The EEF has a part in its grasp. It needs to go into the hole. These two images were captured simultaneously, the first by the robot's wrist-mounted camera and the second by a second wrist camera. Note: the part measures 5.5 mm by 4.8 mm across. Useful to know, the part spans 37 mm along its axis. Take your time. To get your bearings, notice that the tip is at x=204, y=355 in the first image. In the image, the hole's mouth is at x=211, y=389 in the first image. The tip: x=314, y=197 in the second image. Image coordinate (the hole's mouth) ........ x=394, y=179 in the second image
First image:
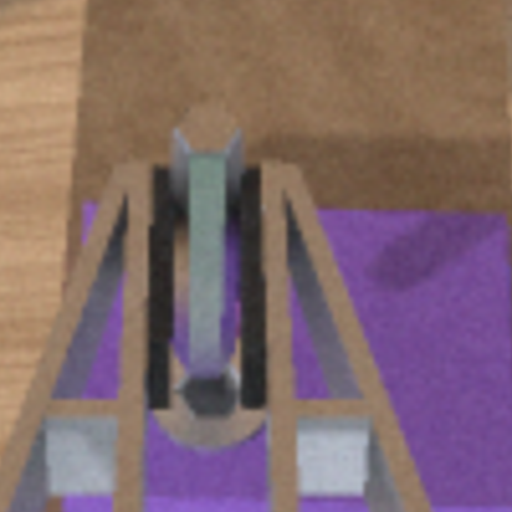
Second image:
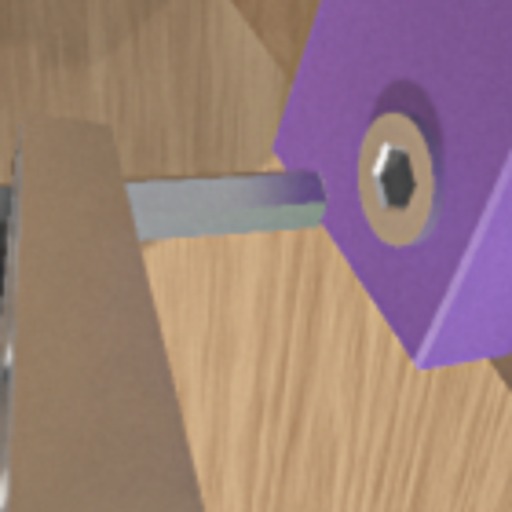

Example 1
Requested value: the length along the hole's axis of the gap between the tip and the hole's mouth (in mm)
8.5
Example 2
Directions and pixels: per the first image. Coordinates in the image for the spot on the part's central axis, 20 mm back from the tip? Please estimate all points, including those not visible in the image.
x=206, y=241
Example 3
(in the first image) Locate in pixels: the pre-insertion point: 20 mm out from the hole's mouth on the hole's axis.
x=211, y=285
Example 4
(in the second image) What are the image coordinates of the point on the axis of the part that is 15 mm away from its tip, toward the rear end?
x=154, y=207
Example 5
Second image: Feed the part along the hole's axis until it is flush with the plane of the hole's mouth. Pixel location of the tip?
x=396, y=190
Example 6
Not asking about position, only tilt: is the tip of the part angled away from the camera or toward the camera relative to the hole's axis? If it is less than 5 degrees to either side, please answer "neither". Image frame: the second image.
neither
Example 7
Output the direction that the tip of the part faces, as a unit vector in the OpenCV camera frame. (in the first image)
[-0.01, 0.58, 0.82]
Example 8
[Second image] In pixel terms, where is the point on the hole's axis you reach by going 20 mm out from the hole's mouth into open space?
x=191, y=195
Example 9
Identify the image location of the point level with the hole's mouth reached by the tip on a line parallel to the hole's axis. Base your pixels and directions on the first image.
x=204, y=396
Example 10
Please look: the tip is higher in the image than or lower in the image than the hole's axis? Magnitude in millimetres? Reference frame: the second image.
1.0 mm lower
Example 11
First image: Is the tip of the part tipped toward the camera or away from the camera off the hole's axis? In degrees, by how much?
0 degrees
